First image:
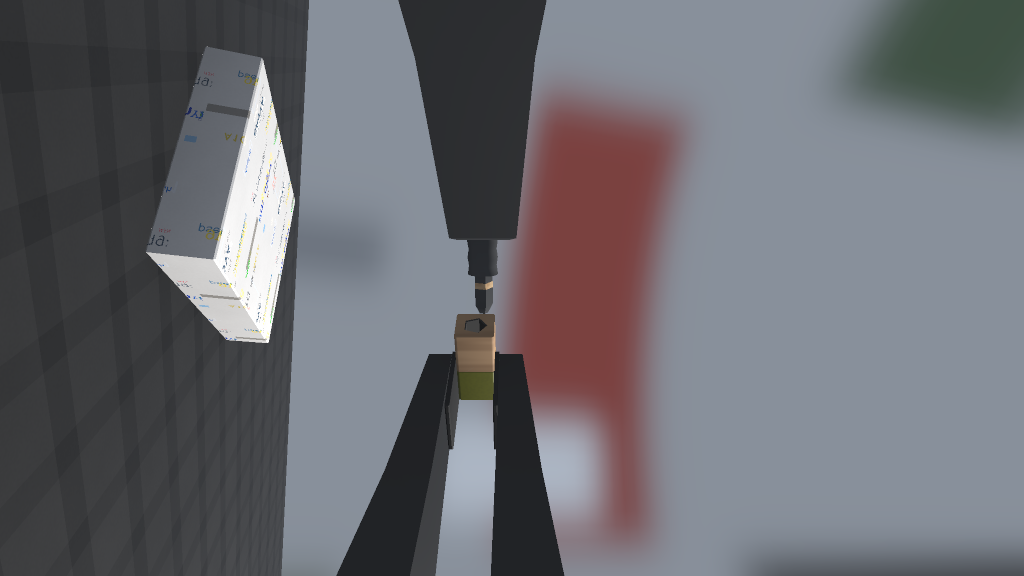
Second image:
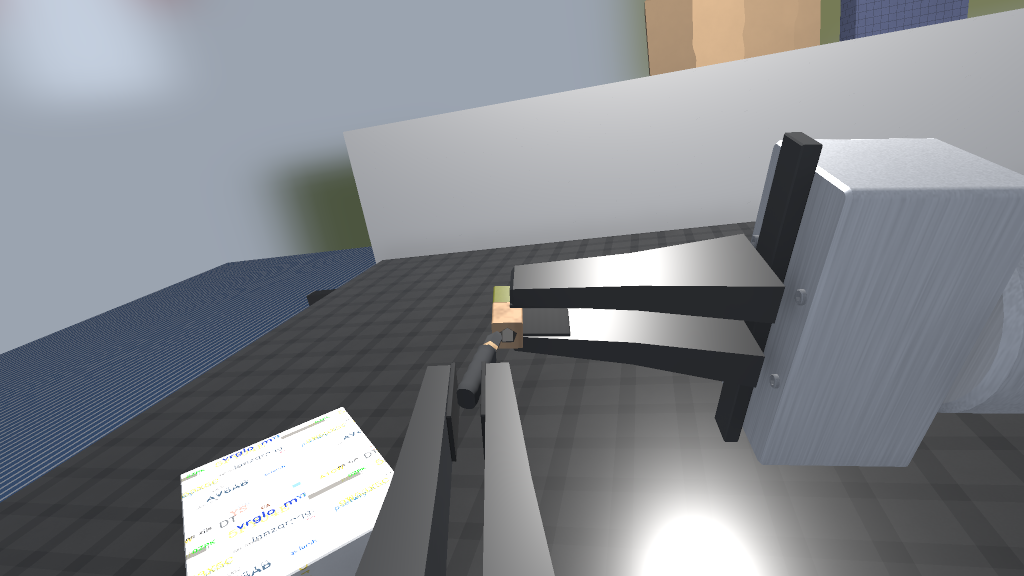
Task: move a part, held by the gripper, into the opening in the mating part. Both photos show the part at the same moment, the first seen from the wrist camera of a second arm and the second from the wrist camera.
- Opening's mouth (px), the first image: (475, 325)
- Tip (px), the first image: (483, 312)
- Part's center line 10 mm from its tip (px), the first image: (483, 278)
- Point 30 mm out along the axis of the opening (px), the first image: (470, 228)
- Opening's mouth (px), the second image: (507, 335)
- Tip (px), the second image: (497, 334)
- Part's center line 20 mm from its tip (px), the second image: (478, 372)
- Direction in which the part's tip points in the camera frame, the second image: [0.26, -0.50, 0.83]
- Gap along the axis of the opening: 2 mm
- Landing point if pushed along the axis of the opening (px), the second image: (497, 330)
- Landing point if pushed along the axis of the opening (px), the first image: (483, 317)
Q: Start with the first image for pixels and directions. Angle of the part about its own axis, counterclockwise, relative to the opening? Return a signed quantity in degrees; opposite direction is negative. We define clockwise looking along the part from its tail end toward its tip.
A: 0.2
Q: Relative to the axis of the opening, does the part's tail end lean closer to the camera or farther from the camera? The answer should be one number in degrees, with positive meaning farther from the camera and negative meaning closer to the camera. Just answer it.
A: 14.9
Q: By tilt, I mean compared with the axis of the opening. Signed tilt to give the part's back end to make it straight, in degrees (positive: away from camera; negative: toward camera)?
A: -14.9°
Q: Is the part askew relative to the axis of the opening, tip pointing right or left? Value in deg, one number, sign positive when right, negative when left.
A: -1.4
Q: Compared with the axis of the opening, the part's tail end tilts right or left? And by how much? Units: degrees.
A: 1.4° right
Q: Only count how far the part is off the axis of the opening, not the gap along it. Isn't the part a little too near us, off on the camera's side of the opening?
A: No
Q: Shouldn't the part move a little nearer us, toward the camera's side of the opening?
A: Yes
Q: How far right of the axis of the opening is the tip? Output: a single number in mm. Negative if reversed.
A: 3
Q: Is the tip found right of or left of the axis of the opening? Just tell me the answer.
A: Right
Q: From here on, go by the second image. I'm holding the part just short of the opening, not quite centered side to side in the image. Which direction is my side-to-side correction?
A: Rightward.
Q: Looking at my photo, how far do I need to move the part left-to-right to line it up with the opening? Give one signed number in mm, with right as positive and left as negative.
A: +3 mm
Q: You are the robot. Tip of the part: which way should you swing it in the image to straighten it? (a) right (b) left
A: b
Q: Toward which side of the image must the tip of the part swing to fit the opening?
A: Left
